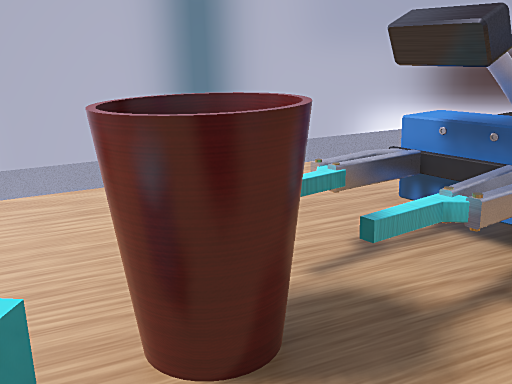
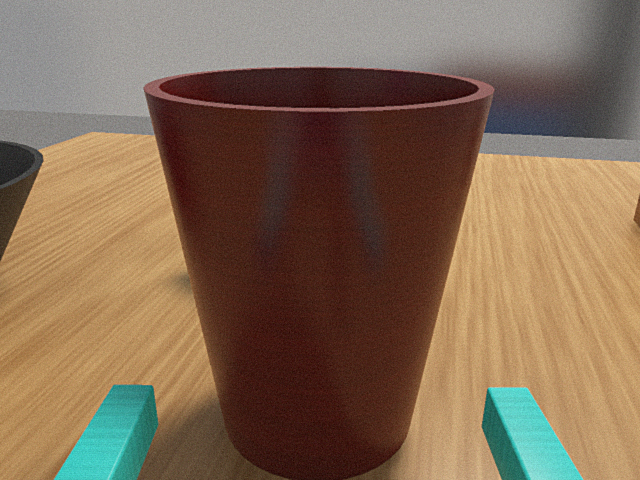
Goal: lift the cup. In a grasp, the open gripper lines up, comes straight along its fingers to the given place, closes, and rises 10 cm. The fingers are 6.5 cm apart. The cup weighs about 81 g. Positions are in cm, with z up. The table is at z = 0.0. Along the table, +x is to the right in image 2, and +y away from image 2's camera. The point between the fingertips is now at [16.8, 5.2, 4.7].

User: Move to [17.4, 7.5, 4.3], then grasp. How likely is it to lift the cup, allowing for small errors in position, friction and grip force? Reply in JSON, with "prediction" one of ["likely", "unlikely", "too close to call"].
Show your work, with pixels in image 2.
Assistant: Open fingertips: [207, 357] and [479, 359]
Their height above the table: 4.3 cm
Way in: clear.
The fingers overlap it by 0.2 cm from their tips.
They only catch its edge, so the first finger pushes it aside.
Answer: {"prediction": "unlikely"}

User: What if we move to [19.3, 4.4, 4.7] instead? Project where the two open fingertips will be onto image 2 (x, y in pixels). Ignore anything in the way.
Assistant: [275, 435] and [628, 438]

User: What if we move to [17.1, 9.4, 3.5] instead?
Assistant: [212, 341] and [446, 343]

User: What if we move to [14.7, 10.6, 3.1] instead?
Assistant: [140, 330] and [356, 332]

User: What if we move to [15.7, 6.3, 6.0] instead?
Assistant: [110, 323] and [424, 325]

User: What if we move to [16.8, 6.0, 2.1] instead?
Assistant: [177, 476] and [461, 479]

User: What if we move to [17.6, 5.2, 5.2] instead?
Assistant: [190, 388] and [523, 390]

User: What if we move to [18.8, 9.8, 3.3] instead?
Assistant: [276, 338] and [503, 340]
